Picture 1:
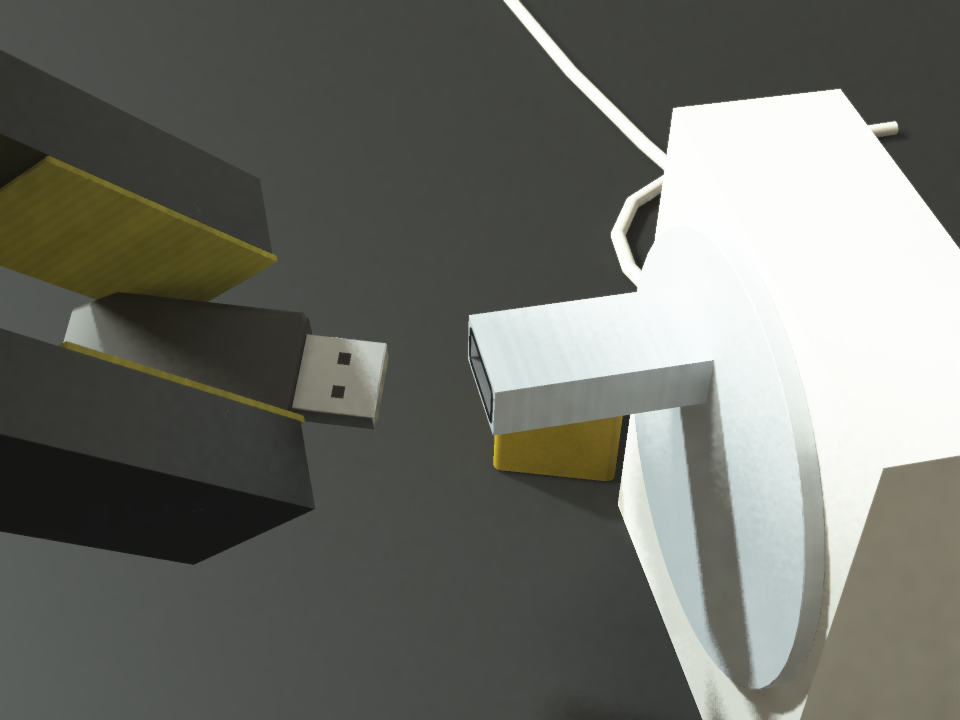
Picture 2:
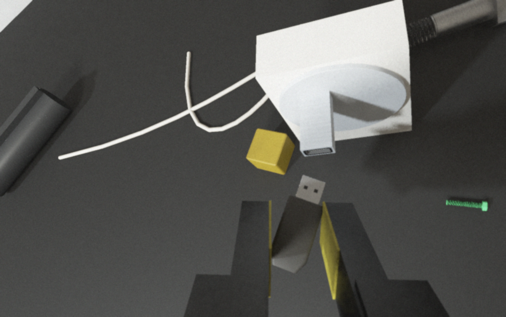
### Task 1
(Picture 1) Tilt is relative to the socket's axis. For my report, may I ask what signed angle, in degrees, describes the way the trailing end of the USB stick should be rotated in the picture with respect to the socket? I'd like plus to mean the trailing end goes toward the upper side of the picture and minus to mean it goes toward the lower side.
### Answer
-14.8°
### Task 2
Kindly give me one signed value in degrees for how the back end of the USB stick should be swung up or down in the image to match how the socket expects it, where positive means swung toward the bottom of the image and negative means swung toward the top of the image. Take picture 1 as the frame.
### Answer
+14.8°
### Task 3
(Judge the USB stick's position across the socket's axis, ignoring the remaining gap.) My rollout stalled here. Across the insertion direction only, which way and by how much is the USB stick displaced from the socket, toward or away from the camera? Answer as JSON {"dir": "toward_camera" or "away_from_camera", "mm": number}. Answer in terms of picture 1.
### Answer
{"dir": "away_from_camera", "mm": 4.1}
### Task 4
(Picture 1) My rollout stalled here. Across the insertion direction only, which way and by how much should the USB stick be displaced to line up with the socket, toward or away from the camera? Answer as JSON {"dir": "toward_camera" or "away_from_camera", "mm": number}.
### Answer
{"dir": "toward_camera", "mm": 4.1}
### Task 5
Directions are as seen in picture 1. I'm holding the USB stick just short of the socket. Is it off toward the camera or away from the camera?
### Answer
It's off away from the camera.
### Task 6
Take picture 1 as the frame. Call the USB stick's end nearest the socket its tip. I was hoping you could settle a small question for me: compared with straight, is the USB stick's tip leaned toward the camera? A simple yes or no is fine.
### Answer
Yes
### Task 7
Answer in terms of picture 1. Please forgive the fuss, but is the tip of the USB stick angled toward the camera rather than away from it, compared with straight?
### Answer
Yes
